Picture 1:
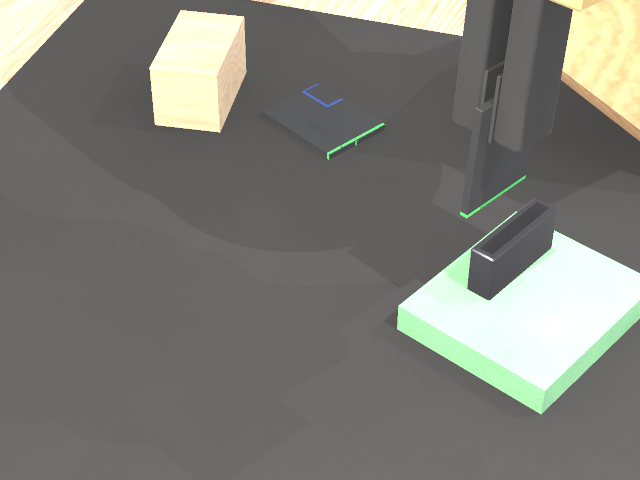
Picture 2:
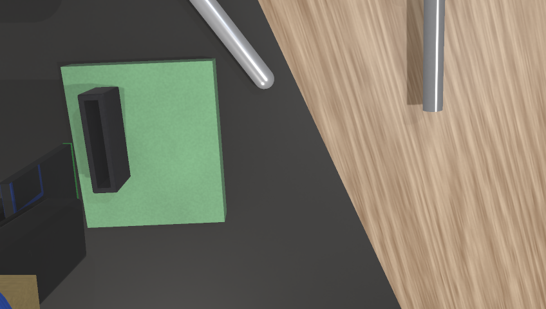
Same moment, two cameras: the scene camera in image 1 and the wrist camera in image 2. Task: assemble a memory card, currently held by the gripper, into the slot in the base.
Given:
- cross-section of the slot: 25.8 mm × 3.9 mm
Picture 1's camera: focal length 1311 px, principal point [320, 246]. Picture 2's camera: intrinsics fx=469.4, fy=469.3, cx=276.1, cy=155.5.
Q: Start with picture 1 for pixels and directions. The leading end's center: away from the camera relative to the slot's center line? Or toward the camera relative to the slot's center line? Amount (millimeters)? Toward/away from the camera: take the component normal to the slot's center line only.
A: Toward, 5.0 mm
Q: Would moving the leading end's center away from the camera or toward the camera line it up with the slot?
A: Away
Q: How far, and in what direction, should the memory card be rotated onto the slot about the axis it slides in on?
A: 2 degrees counterclockwise
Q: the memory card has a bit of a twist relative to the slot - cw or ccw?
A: cw
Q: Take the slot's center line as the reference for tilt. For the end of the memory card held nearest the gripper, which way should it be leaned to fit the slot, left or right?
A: left
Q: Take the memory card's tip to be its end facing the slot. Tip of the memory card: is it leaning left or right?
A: Left.
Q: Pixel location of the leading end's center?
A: [493, 196]
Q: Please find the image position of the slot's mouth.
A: [515, 227]
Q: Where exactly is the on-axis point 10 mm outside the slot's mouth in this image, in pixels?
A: [519, 197]
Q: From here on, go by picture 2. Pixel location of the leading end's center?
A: [73, 187]
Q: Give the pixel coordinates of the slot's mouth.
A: [97, 145]
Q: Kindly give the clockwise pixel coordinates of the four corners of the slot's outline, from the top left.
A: [83, 100], [98, 100], [111, 187], [97, 188]
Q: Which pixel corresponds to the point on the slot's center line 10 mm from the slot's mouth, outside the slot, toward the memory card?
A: [84, 155]
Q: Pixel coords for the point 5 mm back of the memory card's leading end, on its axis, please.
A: [66, 193]
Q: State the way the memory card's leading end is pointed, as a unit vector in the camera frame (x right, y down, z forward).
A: [-0.05, -0.27, 0.96]
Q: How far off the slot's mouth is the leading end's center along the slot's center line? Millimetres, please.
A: 13.1 mm
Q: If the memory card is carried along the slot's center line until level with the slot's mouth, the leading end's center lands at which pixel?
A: [91, 171]
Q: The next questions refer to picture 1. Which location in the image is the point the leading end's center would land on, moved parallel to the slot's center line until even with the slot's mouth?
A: [488, 236]
